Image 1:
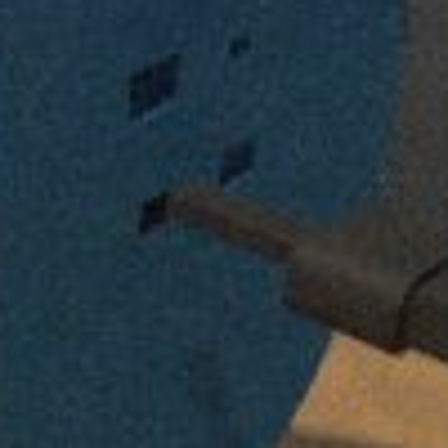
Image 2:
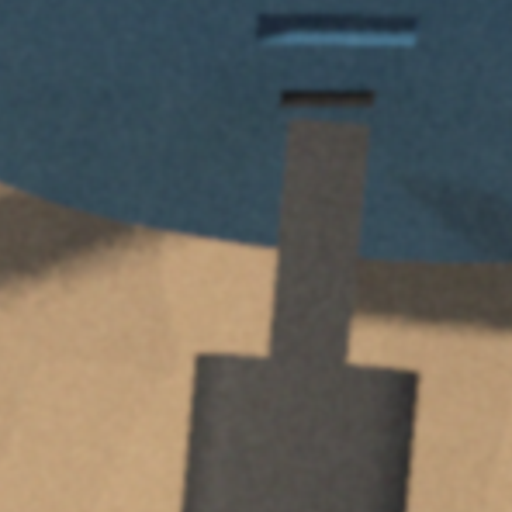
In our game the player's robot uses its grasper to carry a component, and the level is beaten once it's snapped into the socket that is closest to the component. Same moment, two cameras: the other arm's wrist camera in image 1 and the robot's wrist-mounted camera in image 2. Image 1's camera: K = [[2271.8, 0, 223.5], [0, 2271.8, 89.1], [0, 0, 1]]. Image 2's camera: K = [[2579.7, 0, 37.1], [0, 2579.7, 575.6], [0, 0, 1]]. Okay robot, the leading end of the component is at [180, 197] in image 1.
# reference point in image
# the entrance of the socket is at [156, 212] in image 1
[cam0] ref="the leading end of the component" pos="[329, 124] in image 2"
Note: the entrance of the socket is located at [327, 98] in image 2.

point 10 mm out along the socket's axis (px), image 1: [246, 229]
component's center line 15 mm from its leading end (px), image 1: [311, 251]
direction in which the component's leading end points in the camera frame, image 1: [-0.84, -0.32, 0.44]
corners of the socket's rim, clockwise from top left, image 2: [283, 90], [372, 91], [370, 106], [282, 105]
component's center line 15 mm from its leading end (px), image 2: [309, 341]
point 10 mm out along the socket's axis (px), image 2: [324, 236]
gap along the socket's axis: 2.6 mm
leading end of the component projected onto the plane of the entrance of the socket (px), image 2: [329, 88]
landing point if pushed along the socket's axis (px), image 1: [156, 193]

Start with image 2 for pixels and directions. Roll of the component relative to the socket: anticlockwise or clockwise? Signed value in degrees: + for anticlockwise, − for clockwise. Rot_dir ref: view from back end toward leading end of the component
0

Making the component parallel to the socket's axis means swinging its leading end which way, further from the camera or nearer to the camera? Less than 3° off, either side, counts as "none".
further

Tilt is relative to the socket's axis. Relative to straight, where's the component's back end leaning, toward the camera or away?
It's leaning away from the camera.

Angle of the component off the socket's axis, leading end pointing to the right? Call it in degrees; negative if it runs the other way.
+4

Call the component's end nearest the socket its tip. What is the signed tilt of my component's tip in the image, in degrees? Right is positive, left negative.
4°

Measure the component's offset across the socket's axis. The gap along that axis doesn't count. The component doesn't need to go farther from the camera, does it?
Yes, it does.
